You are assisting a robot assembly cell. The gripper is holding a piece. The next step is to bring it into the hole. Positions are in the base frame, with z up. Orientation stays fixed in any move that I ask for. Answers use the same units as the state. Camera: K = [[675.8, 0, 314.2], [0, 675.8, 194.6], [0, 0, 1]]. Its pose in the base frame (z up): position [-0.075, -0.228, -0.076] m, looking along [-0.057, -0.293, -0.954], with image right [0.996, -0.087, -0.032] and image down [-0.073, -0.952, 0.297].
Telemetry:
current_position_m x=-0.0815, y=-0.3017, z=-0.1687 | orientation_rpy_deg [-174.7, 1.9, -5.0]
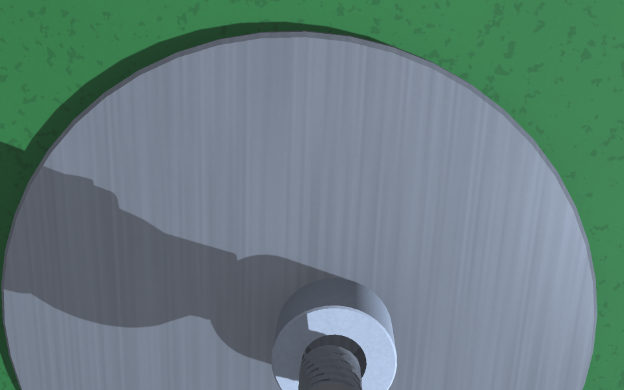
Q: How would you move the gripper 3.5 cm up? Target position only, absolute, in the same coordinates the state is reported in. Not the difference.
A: x=-0.0815, y=-0.3017, z=-0.1337
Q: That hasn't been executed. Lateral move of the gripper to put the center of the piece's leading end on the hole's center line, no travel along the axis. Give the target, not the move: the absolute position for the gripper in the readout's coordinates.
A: x=-0.0807, y=-0.3018, z=-0.1687
